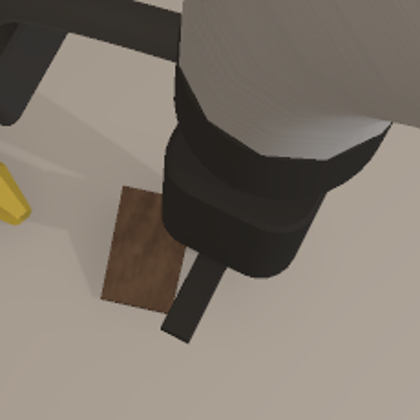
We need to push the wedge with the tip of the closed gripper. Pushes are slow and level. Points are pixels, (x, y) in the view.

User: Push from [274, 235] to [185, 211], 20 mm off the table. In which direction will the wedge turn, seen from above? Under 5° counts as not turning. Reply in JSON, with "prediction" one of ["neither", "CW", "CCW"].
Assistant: {"prediction": "CCW"}
